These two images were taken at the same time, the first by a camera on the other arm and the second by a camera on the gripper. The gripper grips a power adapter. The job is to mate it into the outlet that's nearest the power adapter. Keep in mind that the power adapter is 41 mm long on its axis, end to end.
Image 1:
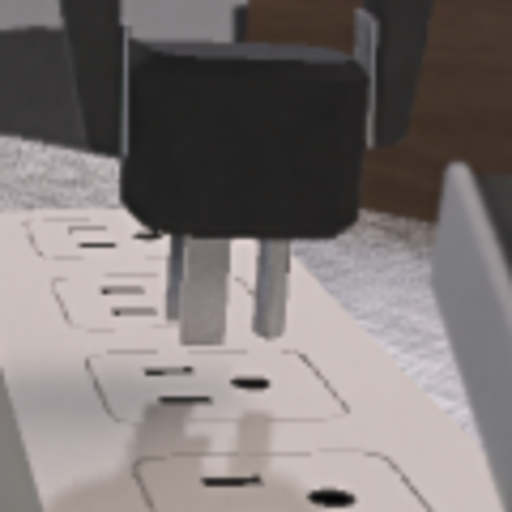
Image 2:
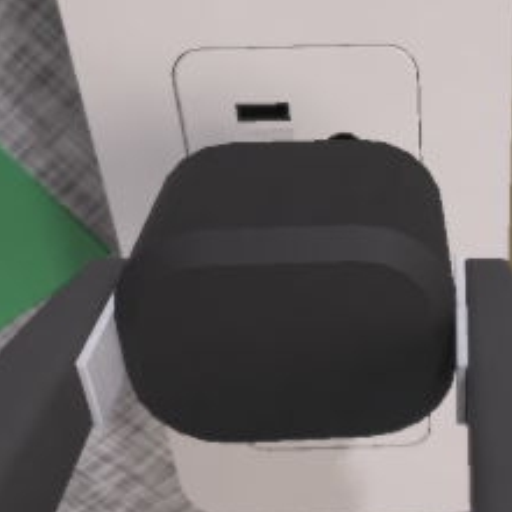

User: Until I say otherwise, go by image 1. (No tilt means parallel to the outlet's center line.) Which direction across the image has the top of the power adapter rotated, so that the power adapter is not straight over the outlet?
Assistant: Right
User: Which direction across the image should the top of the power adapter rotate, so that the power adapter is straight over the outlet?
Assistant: Left
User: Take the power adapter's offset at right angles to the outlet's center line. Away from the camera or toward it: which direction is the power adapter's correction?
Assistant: Toward the camera.
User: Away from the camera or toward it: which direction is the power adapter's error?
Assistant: Away from the camera.
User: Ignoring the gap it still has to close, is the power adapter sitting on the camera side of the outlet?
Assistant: No
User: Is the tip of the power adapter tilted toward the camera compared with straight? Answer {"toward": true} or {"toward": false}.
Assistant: {"toward": true}
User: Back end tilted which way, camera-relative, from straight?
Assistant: Away from the camera.
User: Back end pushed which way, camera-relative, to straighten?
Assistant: Toward the camera.
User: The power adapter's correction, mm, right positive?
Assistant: -2.1 mm
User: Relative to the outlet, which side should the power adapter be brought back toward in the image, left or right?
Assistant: Left
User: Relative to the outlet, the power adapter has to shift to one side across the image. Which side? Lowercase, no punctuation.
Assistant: left
